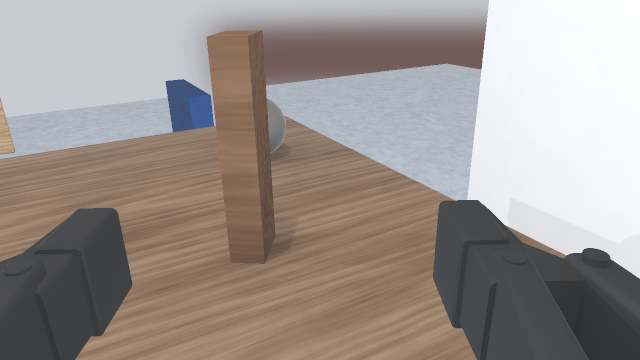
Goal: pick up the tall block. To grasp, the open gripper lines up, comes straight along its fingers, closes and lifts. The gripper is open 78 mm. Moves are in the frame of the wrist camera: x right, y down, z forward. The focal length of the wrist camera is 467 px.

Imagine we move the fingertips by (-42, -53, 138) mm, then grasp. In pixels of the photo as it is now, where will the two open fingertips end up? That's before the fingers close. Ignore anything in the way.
(155, 114) and (297, 111)

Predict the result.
It's held firmly, and lifts cleanly.

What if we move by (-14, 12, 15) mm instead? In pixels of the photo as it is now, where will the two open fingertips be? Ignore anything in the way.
(99, 283) and (374, 277)

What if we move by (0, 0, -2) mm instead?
(123, 249) and (436, 242)

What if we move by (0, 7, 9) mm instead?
(139, 268) and (426, 262)

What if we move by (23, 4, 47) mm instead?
(245, 241) and (467, 236)

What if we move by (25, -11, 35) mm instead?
(246, 199) and (485, 193)

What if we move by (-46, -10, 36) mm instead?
(31, 203) and (267, 198)

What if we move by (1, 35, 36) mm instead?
(175, 338) and (412, 333)
